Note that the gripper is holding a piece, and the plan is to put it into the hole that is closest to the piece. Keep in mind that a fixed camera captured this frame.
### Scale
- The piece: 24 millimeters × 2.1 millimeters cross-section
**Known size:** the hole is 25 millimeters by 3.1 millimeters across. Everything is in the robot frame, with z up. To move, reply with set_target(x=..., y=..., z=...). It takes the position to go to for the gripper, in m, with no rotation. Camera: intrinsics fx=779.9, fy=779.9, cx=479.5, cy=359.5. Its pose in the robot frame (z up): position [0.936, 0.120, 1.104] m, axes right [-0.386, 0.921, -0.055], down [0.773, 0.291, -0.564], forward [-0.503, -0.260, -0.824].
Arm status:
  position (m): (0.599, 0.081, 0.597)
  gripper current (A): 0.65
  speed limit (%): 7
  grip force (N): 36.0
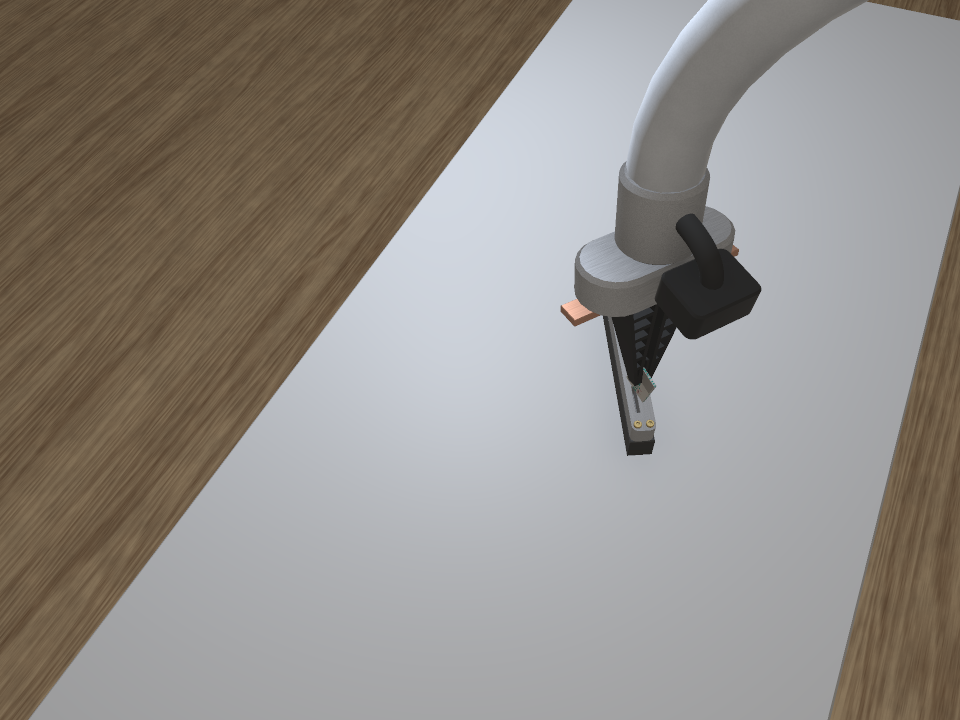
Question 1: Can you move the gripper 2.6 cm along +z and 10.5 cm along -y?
set_target(x=0.599, y=-0.024, z=0.623)

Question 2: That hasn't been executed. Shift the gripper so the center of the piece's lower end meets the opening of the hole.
set_target(x=0.594, y=0.082, z=0.576)
